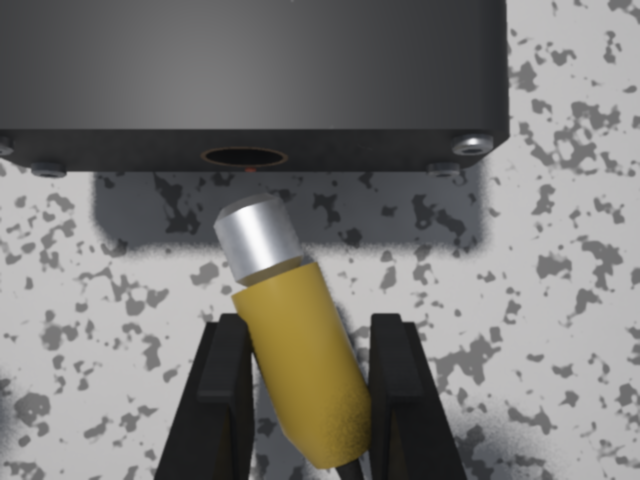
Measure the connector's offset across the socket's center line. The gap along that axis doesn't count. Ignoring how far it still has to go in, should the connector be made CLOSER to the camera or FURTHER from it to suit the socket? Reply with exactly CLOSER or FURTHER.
CLOSER
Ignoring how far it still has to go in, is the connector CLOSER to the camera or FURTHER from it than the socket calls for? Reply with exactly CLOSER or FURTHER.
FURTHER
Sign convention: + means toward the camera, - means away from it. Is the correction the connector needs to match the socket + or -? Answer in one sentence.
The correction is +.
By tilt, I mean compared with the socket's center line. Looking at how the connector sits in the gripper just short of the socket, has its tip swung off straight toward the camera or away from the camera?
Its tip has swung 3° away from the camera.
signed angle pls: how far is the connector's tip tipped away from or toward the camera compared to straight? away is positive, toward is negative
+3°
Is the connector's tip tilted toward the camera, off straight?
No.
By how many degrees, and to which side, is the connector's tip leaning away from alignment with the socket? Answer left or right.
22 degrees, left
